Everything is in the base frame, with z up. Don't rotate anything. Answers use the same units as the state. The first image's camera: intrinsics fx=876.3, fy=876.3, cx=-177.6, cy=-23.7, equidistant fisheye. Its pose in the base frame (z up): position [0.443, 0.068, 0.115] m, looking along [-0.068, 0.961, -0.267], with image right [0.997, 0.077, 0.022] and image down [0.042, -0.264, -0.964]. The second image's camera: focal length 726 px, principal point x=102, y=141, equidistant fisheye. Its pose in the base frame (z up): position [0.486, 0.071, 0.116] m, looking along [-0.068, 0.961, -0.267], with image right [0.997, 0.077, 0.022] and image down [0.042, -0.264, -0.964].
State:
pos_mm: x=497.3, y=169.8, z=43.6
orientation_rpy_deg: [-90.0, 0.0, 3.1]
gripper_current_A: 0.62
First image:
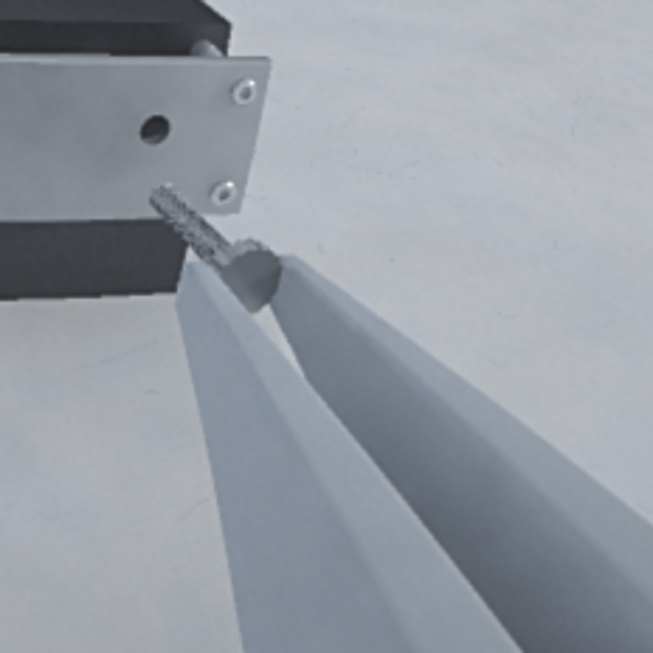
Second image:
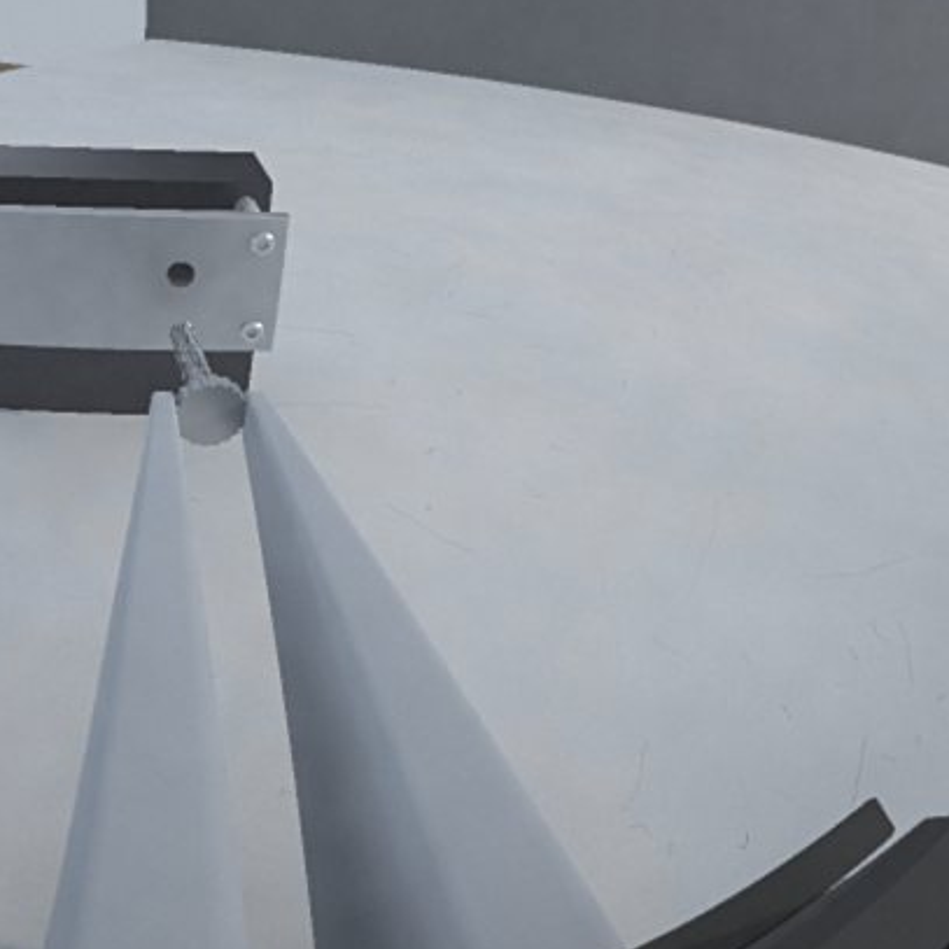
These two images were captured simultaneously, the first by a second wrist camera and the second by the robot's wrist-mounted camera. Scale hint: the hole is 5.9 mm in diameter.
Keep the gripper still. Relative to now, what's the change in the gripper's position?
x=0.0, y=0.0, z=0.0
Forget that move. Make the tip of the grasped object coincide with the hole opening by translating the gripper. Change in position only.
x=-0.6, y=8.0, z=8.9
